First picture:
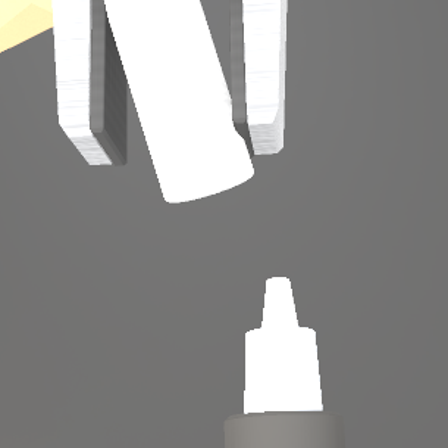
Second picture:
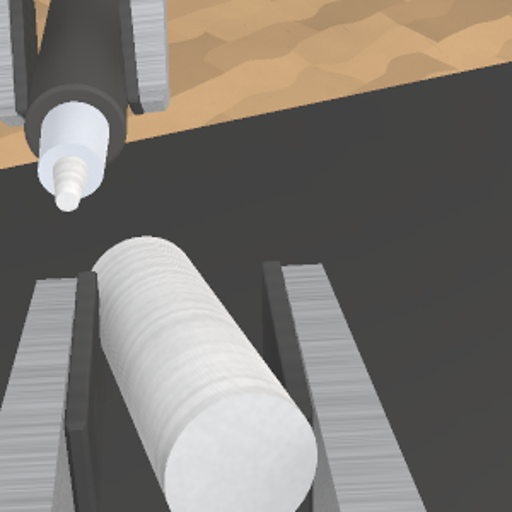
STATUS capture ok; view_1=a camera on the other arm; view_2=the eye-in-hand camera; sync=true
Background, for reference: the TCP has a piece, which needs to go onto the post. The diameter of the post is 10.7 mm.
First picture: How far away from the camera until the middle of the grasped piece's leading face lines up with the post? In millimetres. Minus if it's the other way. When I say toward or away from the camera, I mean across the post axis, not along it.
-3.8
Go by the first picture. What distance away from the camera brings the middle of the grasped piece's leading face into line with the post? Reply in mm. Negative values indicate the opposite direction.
-3.8
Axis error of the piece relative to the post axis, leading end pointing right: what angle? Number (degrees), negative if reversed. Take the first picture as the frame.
16
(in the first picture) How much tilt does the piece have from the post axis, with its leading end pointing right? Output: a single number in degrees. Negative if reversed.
16
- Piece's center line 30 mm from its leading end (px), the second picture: (218, 426)
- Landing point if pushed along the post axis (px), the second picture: (139, 215)
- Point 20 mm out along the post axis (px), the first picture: (272, 149)
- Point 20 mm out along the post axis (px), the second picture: (56, 298)
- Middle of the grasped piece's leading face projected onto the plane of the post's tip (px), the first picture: (212, 288)
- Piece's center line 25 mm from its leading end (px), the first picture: (161, 32)
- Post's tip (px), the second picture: (67, 201)
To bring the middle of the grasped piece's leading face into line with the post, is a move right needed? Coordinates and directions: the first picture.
Yes
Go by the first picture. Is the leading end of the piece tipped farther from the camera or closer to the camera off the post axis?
Farther
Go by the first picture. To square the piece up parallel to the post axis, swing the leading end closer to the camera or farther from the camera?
Closer
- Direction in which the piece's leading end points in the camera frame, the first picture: [0.30, 0.95, -0.05]
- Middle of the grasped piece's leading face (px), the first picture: (210, 188)
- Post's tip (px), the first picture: (278, 280)
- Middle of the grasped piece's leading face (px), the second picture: (140, 290)
